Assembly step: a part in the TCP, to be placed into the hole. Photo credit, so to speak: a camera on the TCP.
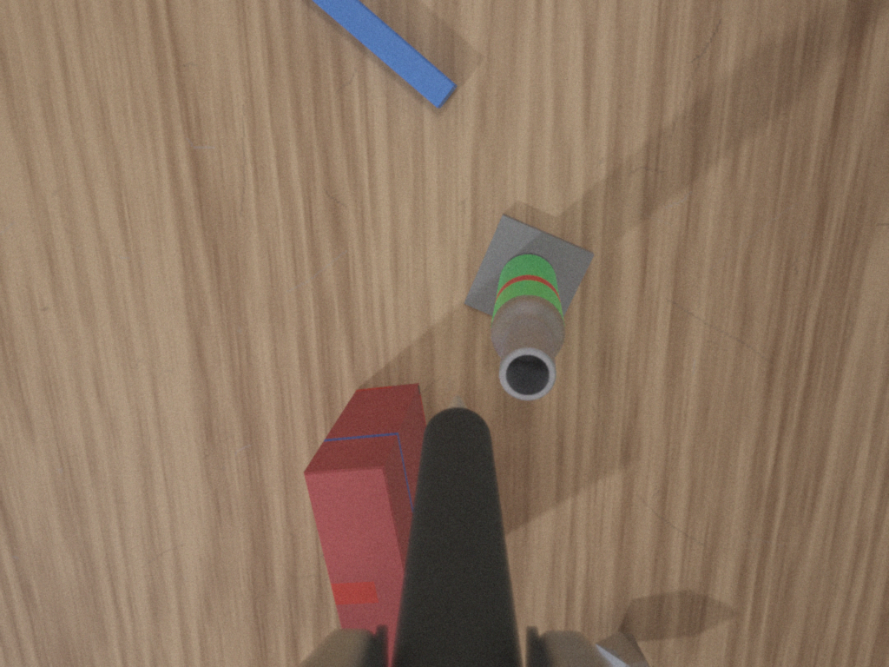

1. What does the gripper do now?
Tilt the part's tail end 5° left and 6° to the far side, pivoting on its tip. Move the part 1.39 cm right and 0.25 cm to the near side. Then push it straight in.
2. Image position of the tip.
(457, 399)
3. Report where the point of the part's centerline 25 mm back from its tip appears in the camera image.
(457, 445)
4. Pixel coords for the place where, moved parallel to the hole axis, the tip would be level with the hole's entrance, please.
(462, 377)
